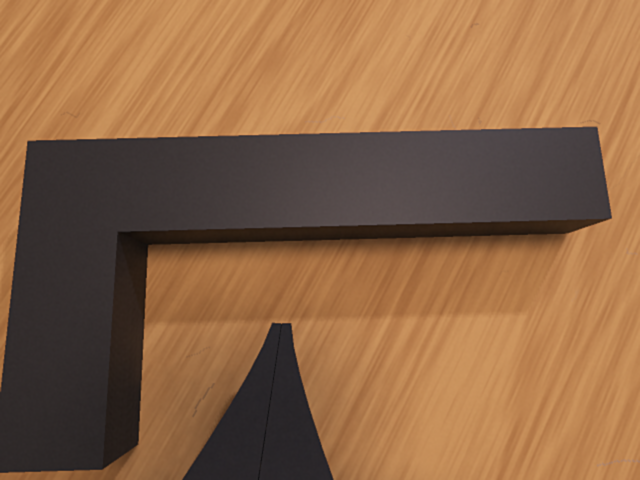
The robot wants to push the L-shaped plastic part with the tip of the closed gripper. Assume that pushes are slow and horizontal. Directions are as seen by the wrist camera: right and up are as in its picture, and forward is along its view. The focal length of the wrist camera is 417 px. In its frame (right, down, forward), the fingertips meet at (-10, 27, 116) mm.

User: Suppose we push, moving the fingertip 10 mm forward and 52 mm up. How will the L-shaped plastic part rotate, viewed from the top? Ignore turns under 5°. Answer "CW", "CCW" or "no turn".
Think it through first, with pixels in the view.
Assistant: The push goes from (282, 337) to (285, 158).
In the view, it goes mostly up.
The center of mass is at (255, 229).
The push's line passes right of the center of mass.
Pushing up, right of the center of mass, turns it counterclockwise.
Answer: CCW

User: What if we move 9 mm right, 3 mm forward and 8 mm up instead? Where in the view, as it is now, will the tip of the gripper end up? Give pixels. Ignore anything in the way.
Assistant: (314, 306)

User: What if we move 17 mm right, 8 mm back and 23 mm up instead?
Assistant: (347, 255)
